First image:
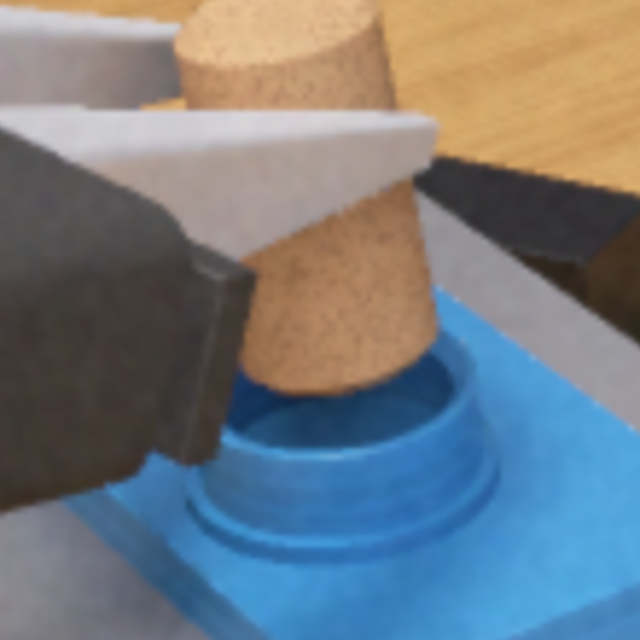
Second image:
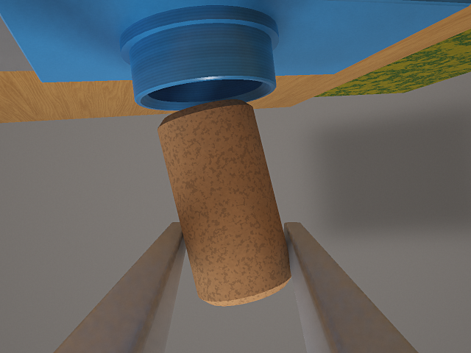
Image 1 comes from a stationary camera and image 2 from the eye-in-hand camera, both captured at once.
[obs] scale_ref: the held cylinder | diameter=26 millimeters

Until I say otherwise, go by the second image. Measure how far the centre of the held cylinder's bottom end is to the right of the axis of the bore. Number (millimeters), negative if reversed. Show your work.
Tip at [203, 112], bore at [206, 97]
Gap along the axis ≈ 3.8 mm
Pushed straight in, it lands at [202, 98]
Its miss has a component of 4.5 px left
Scale that way ≈ 3.78 px/mm
Offset = 4.5 / 3.78 = 1.2 mm
So: -1.2
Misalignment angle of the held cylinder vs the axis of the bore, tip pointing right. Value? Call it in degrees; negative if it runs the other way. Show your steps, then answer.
Tip at [203, 112]
30 mm back along its center line: [230, 221]
If it were straight, that would be at [216, 223]
The difference has a component of 14.0 px right
At about 3.76 px/mm, that's 14.0 / 3.76 = 3.7 mm
Its back end leans asin(3.7 / 30) = 7° that way, so its tip points left
So: -7
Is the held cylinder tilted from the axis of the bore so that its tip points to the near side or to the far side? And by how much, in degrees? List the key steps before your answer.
If it were straight, the held cylinder would be seen about 80° from end-on
It's seen about 80° from end-on
Its back end leans 80 - 80 = 0°
So: 0 deg
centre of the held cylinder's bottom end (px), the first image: [343, 356]
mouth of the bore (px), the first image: [334, 381]
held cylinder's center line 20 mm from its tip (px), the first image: [314, 216]
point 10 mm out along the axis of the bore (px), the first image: [328, 313]
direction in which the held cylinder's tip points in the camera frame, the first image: [0.14, 0.93, 0.35]
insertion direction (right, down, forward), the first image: [0.03, 0.91, 0.42]
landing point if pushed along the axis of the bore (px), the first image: [345, 381]
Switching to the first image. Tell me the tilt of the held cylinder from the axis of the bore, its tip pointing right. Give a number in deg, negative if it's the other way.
5
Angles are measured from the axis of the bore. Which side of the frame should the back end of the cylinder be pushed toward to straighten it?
Right
